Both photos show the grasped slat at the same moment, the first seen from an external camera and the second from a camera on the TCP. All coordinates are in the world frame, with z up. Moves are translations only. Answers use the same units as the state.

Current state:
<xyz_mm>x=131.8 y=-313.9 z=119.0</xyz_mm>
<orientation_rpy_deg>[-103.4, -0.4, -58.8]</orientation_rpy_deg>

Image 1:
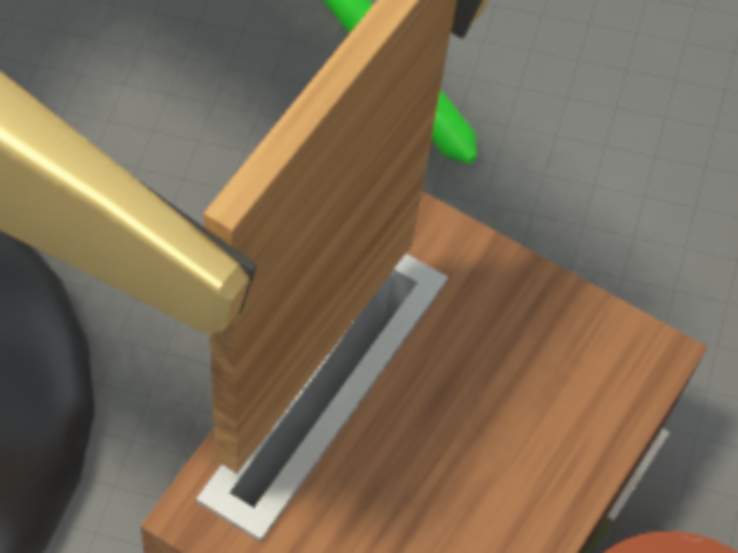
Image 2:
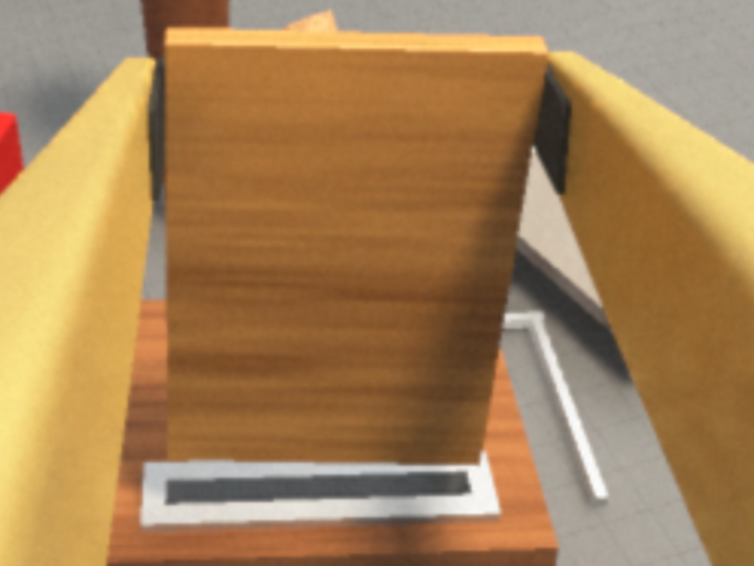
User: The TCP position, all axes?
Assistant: x=131.8 y=-313.9 z=119.0
